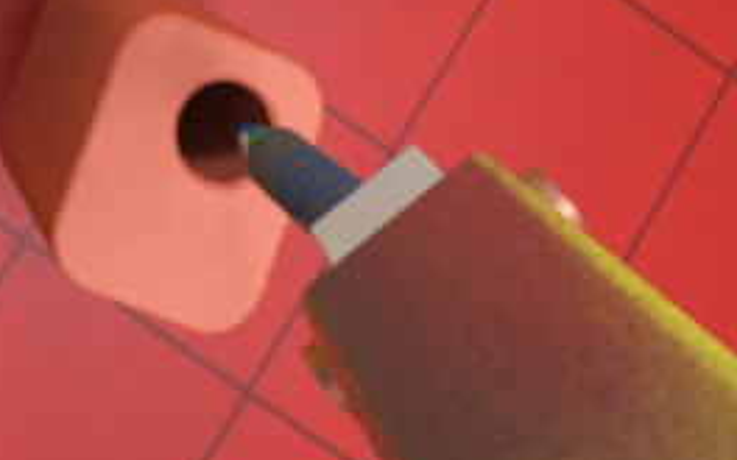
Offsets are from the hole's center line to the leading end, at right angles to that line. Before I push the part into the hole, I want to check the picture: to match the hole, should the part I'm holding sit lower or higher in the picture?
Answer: lower
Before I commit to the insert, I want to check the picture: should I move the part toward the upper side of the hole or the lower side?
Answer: Move it toward the lower side in the picture.
